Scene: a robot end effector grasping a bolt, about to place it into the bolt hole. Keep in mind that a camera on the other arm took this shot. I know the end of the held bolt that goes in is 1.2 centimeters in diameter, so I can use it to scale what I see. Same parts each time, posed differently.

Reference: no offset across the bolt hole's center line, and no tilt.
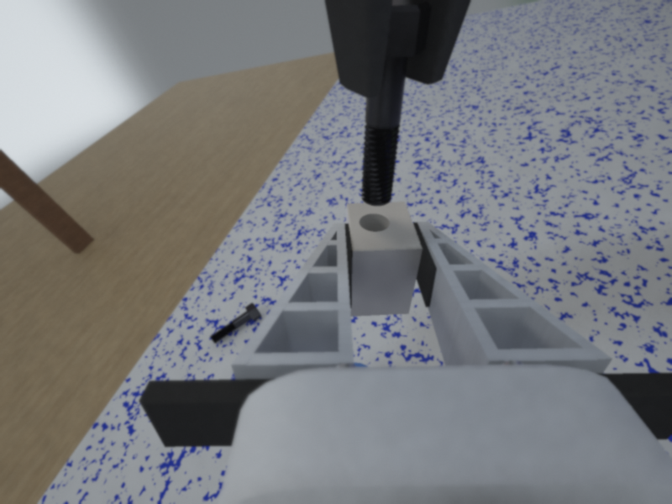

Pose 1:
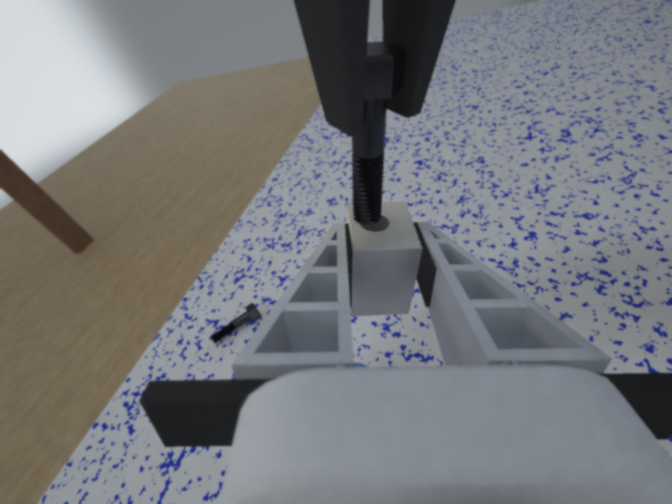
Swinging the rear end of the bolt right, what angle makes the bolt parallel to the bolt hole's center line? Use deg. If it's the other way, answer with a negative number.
2
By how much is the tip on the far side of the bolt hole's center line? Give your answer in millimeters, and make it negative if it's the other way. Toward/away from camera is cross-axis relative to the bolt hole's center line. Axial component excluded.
2.7

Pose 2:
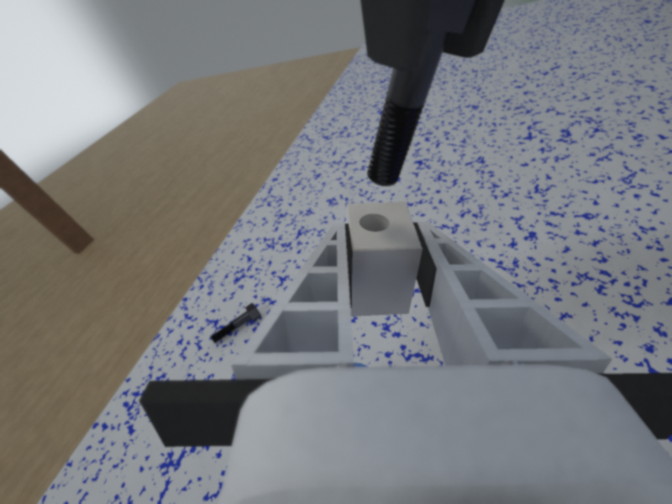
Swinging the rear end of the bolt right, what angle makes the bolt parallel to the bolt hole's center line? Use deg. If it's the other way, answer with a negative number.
-9
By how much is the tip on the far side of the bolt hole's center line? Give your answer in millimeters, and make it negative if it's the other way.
-1.9
